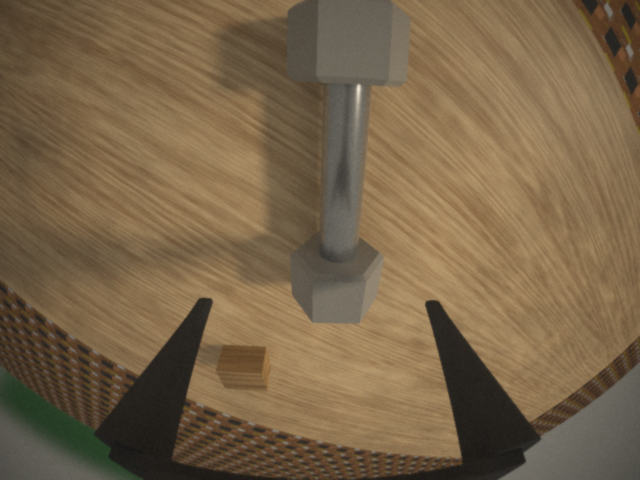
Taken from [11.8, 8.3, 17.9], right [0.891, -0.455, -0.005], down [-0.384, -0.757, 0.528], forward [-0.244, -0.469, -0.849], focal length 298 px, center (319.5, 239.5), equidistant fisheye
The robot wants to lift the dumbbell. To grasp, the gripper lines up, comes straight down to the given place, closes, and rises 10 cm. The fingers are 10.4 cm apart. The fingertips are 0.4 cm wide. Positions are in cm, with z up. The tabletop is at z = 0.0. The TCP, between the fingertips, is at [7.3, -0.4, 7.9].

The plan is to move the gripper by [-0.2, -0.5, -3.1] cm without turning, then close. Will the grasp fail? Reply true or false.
true

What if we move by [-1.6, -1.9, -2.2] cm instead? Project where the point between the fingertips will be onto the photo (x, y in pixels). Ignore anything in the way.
[309, 308]

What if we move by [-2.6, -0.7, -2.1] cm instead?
[283, 301]
